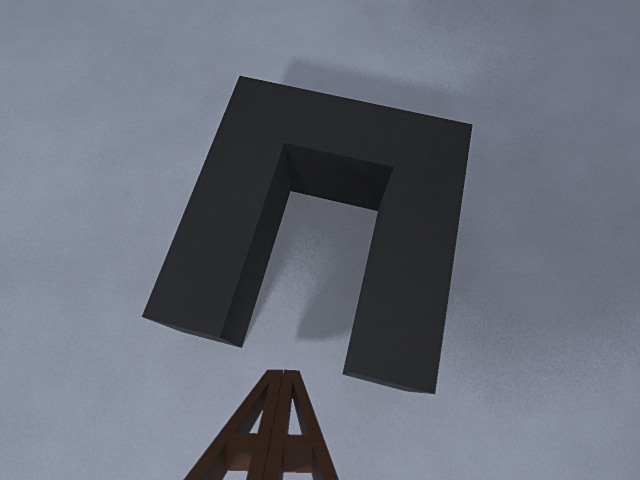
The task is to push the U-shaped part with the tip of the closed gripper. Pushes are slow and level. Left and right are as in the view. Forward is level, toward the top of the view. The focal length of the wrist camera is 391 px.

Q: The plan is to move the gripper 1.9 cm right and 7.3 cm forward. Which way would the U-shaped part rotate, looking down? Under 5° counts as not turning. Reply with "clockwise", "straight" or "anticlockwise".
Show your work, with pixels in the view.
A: The push goes from (283, 377) to (346, 153).
In the view, it goes mostly up.
The center of mass is at (325, 217).
The push's line passes through the center of mass.
Pushing up, through the center of mass, slides it with almost no turn.
Answer: straight

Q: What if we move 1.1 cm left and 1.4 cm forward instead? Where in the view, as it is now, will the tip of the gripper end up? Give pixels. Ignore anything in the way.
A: (245, 327)

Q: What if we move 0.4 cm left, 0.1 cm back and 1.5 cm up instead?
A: (260, 378)
